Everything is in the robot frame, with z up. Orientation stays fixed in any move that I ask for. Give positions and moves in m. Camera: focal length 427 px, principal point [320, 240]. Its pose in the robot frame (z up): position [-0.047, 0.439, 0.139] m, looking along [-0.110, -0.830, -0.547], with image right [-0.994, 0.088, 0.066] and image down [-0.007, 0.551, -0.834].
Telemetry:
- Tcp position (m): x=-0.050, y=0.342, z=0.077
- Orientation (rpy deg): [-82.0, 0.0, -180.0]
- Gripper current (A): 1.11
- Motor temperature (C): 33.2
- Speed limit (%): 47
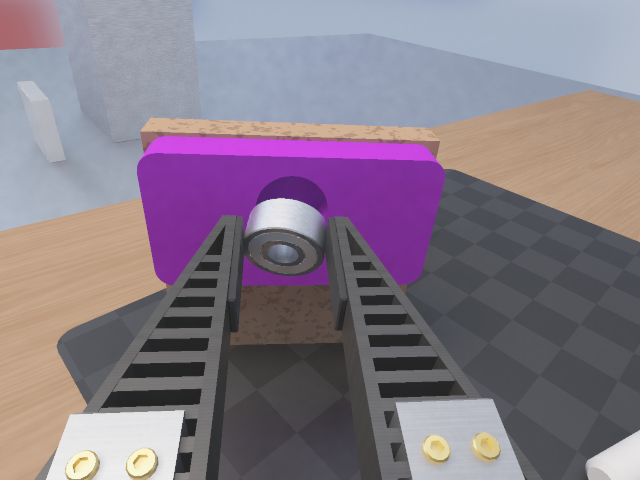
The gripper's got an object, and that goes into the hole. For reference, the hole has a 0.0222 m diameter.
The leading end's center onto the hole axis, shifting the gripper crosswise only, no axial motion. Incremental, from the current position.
x=-0.002, y=0.000, z=-0.004
